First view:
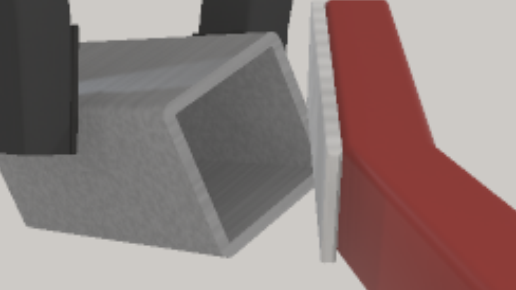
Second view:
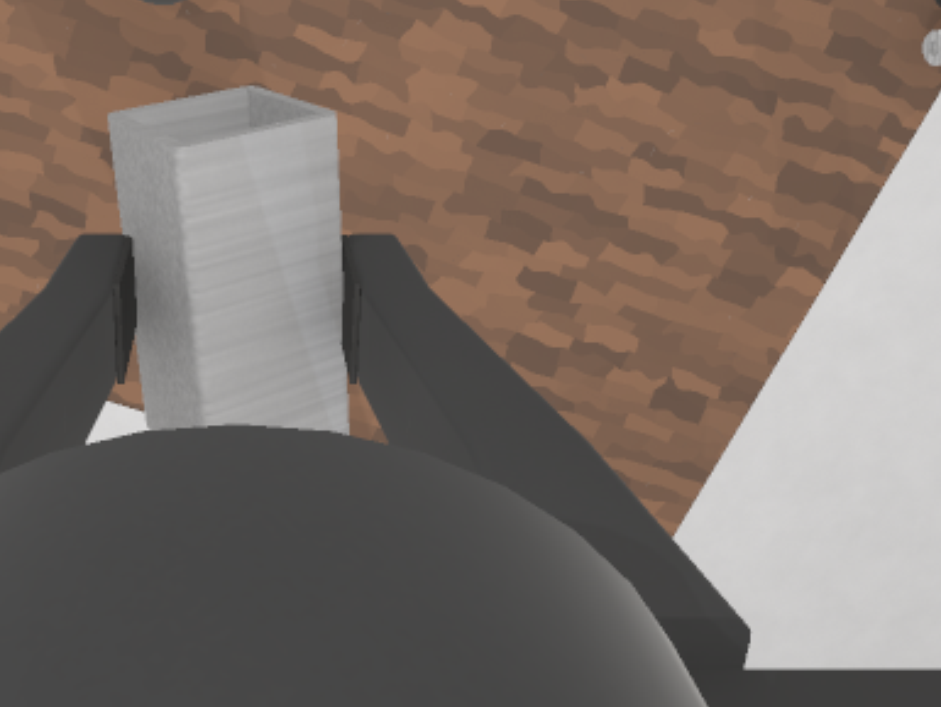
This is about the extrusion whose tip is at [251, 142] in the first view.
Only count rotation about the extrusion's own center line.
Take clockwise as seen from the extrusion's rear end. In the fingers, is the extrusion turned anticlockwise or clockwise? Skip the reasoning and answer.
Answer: clockwise

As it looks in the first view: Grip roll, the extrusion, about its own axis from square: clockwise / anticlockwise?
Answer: anticlockwise

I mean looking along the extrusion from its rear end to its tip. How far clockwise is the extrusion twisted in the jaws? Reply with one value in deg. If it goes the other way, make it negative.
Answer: 28

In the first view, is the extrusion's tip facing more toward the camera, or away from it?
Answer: toward

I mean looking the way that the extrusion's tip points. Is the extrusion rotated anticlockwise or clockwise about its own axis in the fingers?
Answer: clockwise
